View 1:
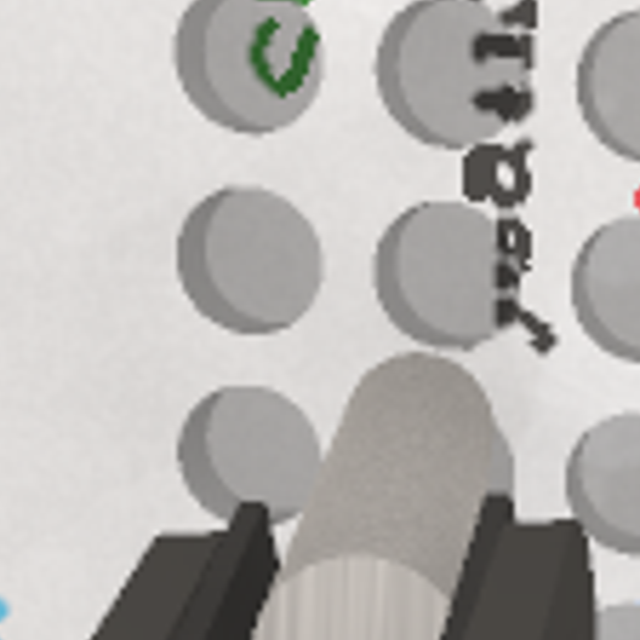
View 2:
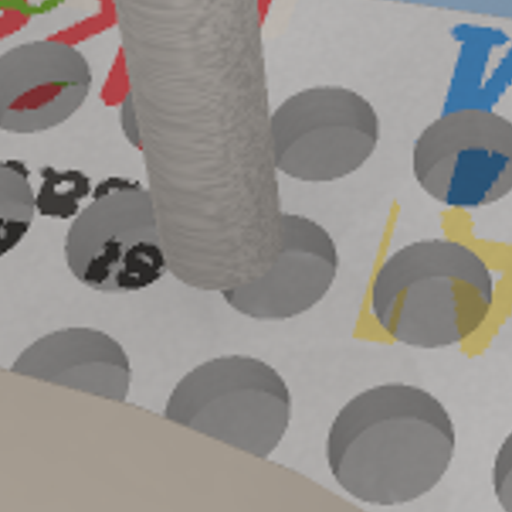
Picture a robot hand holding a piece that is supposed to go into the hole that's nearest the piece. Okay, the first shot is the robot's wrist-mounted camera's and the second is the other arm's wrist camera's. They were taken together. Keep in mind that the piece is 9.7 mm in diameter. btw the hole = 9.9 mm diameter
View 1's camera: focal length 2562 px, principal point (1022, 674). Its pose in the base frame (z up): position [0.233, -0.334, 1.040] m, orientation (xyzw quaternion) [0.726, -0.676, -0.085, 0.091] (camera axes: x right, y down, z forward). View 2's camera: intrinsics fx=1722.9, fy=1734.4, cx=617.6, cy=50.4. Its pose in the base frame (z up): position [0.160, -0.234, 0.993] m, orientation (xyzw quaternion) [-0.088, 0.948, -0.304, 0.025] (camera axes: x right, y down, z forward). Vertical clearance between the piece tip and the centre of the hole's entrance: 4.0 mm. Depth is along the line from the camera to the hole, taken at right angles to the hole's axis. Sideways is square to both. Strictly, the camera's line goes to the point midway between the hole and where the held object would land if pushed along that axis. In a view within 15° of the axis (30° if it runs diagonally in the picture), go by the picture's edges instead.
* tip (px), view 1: (420, 425)
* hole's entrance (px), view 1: (443, 471)
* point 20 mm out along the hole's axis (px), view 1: (371, 527)
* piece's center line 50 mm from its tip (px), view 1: (368, 625)
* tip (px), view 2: (222, 242)
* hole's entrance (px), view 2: (277, 265)
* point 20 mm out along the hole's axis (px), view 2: (235, 134)
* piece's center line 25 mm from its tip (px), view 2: (189, 18)
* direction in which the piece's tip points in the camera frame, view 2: [-0.07, 0.71, 0.70]
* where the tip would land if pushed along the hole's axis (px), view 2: (231, 266)
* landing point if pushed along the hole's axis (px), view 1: (433, 416)
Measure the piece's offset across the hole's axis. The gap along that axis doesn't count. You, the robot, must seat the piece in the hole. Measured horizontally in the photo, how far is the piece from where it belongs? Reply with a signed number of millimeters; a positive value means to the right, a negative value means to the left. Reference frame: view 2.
-3.5 mm
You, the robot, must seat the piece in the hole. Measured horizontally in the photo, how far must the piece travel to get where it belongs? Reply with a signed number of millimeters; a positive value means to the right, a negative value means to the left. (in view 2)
+3.5 mm
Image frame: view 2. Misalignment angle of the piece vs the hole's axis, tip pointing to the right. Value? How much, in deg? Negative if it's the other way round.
-7.0
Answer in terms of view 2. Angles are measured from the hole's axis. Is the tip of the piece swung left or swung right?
It's swung left.
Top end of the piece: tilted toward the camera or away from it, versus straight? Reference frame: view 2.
Away
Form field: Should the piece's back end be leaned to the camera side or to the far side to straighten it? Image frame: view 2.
The back end should be leaned 7.5° to the camera side.
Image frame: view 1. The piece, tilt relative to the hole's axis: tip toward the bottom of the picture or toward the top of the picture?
up
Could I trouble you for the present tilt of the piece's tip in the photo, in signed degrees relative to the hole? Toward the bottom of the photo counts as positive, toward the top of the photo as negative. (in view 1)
-2.4°
